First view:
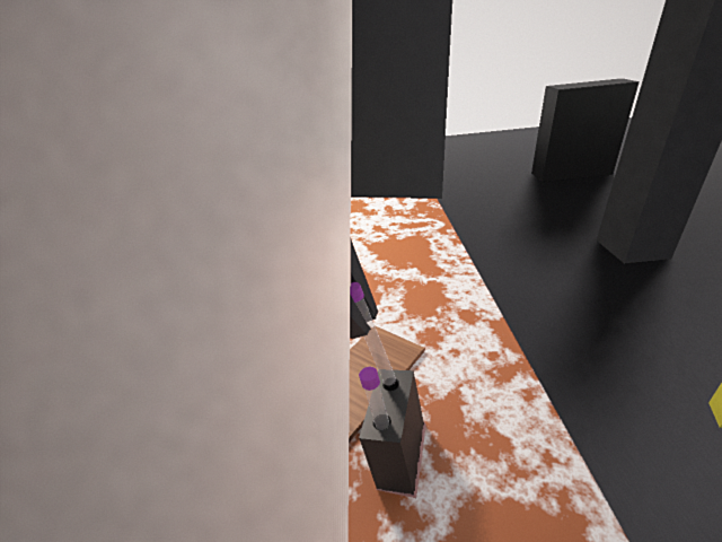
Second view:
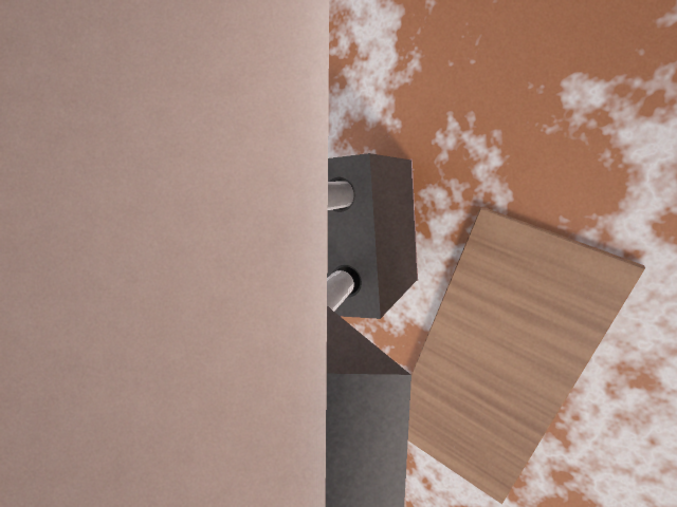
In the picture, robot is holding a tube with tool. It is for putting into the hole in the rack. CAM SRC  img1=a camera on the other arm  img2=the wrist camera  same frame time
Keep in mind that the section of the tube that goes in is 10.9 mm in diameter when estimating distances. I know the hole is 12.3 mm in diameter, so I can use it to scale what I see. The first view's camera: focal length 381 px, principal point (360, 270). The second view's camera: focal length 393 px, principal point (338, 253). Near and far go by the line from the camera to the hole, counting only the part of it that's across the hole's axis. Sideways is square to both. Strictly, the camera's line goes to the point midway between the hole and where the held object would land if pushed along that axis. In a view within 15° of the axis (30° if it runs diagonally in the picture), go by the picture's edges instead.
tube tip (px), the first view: (389, 380)
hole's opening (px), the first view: (391, 384)
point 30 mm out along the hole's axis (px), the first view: (384, 358)
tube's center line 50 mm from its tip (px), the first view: (370, 334)
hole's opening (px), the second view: (345, 281)
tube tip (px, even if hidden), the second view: (341, 282)
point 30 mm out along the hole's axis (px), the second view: (313, 301)
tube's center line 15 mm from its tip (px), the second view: (330, 293)
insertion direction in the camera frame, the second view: [0.40, -0.18, 0.90]
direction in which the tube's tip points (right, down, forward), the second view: [0.28, -0.19, 0.94]
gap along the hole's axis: 4.7 mm
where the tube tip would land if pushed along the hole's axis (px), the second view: (346, 280)
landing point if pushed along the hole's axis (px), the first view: (390, 384)
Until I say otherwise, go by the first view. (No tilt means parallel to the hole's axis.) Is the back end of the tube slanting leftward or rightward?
It slants leftward.
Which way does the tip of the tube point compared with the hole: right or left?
Right
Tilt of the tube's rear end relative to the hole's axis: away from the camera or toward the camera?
away
